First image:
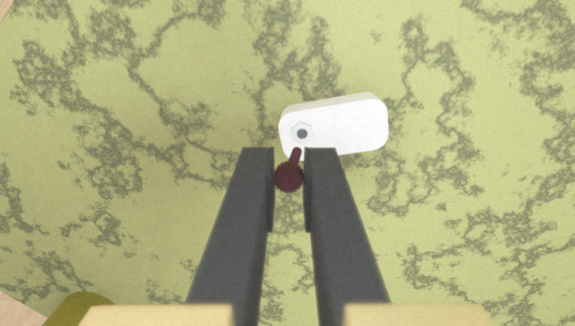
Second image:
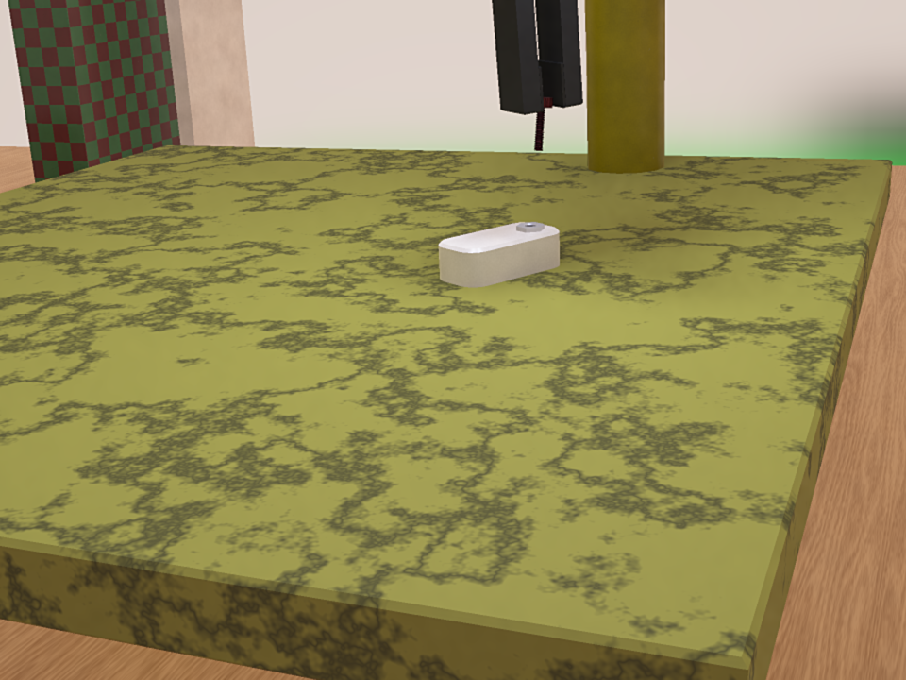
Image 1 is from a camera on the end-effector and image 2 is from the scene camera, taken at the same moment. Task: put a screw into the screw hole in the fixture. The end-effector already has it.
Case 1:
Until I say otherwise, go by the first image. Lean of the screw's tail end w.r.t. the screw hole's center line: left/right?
Left
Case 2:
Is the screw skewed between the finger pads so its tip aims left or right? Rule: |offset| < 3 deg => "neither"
Right
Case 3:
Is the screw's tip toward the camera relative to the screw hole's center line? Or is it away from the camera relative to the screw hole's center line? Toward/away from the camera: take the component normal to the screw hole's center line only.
Toward
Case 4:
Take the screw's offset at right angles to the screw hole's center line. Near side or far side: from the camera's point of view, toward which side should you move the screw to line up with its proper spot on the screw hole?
Far side
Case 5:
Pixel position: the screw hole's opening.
(302, 134)
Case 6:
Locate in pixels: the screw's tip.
(297, 151)
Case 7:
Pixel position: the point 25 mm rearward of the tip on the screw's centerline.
(288, 177)
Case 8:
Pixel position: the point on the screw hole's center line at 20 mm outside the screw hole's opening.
(301, 147)
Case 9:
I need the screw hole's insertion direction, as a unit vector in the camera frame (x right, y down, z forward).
[0.04, -0.44, 0.89]
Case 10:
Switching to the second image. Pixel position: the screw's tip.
(538, 150)
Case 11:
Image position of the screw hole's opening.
(530, 225)
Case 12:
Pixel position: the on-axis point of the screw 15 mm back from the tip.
(540, 121)
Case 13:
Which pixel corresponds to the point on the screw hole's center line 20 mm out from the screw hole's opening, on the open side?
(529, 188)
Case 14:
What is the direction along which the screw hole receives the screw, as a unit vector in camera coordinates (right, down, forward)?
[0.04, 0.95, 0.31]
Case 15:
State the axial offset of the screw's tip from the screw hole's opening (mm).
40.6 mm
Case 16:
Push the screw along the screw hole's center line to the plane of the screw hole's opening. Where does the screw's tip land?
(540, 226)
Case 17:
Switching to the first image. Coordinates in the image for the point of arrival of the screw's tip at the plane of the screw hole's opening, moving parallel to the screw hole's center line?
(299, 123)
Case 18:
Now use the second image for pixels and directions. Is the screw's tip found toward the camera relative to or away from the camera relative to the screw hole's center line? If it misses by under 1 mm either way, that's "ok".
Toward
